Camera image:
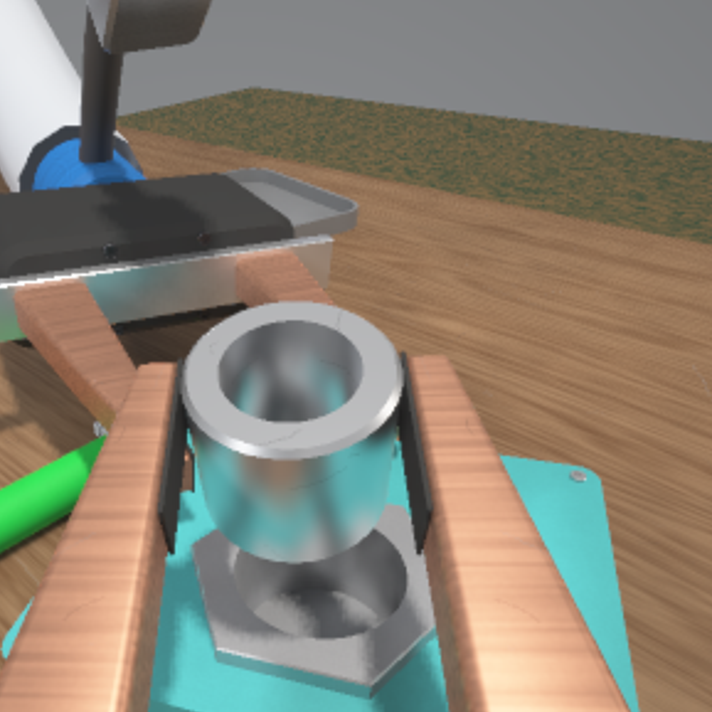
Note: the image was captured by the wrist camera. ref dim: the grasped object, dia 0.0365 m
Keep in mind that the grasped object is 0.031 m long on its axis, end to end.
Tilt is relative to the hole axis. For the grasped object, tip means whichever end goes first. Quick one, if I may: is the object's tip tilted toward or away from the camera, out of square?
Away
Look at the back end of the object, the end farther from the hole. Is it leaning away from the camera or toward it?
Toward it
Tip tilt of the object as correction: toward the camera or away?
As correction, the tip should be tilted 15° toward the camera.
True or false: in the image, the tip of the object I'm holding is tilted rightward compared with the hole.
True
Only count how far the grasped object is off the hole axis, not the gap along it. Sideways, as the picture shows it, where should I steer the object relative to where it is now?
Further right
